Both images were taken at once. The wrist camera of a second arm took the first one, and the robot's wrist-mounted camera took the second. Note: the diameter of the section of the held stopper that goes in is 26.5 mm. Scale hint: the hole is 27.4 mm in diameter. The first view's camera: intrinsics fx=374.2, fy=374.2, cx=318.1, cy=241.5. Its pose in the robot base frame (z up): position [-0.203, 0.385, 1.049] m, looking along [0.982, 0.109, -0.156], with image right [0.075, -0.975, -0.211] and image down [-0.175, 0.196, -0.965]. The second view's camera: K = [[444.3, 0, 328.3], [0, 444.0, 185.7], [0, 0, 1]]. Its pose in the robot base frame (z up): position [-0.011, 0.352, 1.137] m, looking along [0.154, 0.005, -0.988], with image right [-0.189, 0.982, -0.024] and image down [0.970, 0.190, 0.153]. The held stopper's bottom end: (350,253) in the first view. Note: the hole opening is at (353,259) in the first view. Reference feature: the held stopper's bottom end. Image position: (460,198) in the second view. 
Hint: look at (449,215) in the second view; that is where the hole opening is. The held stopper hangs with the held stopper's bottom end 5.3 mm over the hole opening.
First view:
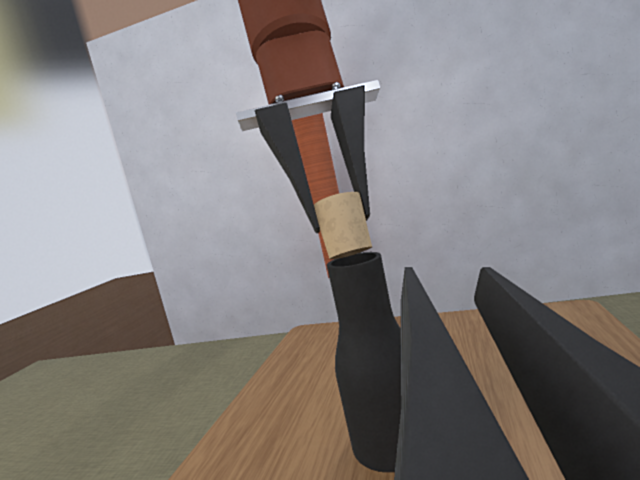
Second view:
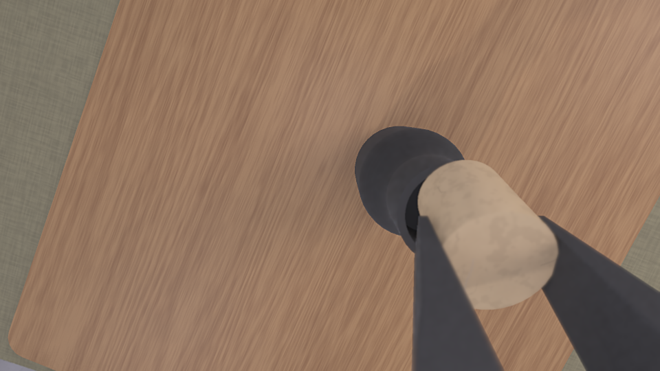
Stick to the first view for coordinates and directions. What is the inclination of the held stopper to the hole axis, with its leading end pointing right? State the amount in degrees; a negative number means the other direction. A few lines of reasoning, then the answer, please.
Leading end at (350,253)
30 mm back along its center line: (336,203)
If it were straight, that would be at (340,201)
The difference has a component of 3.8 px left
At about 1.77 px/mm, that's 3.8 / 1.77 = 2.1 mm
Its back end leans asin(2.1 / 30) = 4° that way, so its leading end points right
So: 4
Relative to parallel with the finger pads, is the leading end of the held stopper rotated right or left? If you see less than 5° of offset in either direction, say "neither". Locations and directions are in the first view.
neither
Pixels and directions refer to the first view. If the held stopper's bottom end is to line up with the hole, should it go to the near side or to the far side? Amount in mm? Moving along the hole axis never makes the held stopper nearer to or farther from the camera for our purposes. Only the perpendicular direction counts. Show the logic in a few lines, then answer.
The first view: leading end at (350,253), hole at (353,259)
The second view: leading end at (460,198), hole at (449,215)
Let g be the gap along the axis, d the offset away from the first view's camera, and s the offset to the right in the first view
s ≈ -0.7 mm
In the first view it looks 3.8 mm out along the axis: 0.98 g + 0.22 d = 3.8
In the second view it looks -5.8 mm across the axis (down is positive): 0.85 d + 0.53 s = -5.8
Solving: g = 5.3 mm, d = -6.4 mm
So: 6.4 mm to the far side
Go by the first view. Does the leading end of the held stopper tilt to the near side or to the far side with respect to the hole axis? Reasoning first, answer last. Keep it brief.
If it were straight, the held stopper would be seen about 78° from end-on
It's seen about 96° from end-on
Its back end leans 96 - 78 = 18° to the far side, so its leading end points to the near side
So: Near side
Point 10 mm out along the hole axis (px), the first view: (350,242)
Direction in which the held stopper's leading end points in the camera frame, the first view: [0.26, 0.95, -0.16]
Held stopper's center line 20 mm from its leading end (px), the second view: (481,236)
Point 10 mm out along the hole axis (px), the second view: (457,222)
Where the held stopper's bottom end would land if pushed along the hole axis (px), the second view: (455,195)
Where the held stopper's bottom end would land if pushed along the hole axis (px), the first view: (352,262)
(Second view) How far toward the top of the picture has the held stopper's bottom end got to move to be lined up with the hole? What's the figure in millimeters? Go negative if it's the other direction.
-6.1
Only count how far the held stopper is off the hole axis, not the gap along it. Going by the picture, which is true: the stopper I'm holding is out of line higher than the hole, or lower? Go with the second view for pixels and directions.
higher
